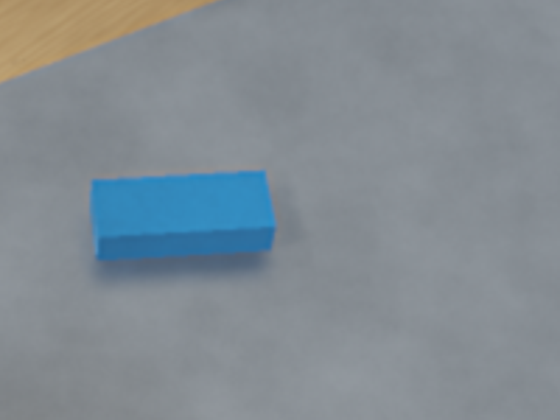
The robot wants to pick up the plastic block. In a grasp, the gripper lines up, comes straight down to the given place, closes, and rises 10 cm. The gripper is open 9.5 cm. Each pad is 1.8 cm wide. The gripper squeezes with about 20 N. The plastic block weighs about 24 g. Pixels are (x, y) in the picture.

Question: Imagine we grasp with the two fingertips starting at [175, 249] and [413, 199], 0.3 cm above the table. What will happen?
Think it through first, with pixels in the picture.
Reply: Way in: a finger hits the plastic block at [170, 213].
Answer: A finger hits the plastic block on the way in.
